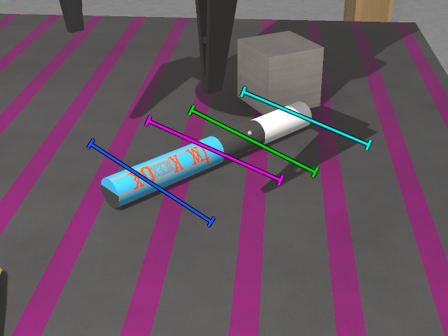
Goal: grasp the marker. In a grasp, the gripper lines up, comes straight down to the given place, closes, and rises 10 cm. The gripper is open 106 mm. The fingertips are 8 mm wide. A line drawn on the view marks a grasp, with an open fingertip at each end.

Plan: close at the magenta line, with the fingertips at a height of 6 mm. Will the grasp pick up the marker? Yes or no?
Yes
